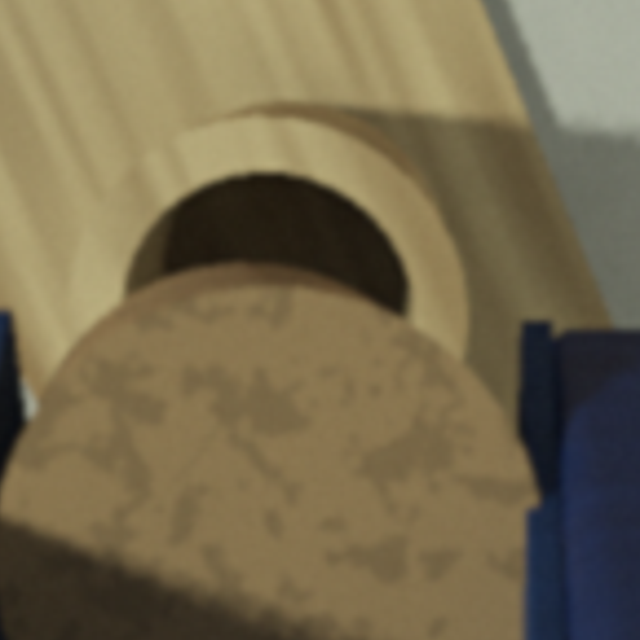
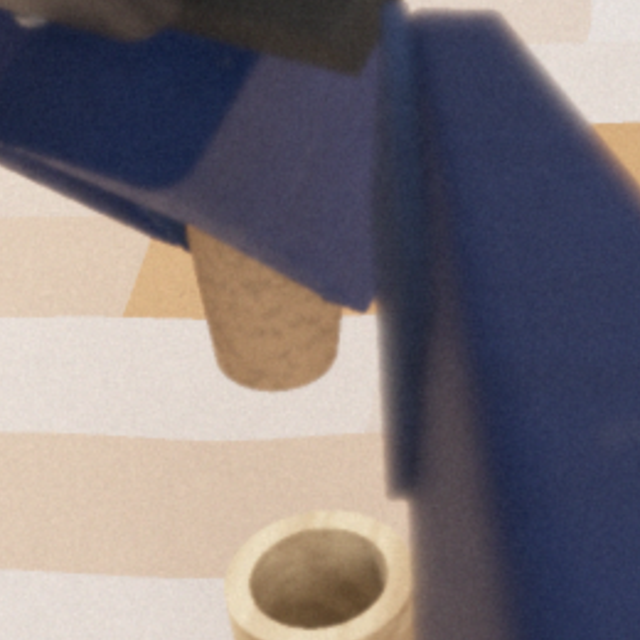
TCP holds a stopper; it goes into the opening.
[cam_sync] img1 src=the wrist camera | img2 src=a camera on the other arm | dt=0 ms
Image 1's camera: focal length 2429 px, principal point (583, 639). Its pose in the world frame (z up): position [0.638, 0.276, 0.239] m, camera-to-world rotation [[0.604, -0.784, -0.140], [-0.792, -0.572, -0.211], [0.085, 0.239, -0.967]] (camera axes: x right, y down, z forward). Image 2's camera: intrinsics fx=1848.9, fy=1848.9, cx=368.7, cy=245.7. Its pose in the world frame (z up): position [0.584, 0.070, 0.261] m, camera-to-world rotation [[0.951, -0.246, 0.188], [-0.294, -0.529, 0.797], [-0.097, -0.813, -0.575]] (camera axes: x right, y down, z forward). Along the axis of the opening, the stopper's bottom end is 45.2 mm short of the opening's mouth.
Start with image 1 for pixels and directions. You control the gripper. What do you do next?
Tilt the stopper's rear end 6 degrees left, pivoting on its tip. Move the stopper 0.001 m up in the image. Then push it straight in.
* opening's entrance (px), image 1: (269, 318)
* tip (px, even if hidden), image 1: (233, 425)
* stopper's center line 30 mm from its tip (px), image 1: (263, 525)
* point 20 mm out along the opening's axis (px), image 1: (256, 351)
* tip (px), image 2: (276, 349)
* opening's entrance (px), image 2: (318, 577)
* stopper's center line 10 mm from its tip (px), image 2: (273, 294)
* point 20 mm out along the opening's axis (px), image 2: (303, 480)
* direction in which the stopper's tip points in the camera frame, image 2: [0.01, 0.78, 0.62]
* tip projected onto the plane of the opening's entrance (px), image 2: (313, 580)
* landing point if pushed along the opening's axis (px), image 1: (266, 332)
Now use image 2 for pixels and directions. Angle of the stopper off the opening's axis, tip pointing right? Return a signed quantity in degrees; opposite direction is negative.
-4
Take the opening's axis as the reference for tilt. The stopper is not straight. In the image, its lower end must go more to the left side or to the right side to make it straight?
right
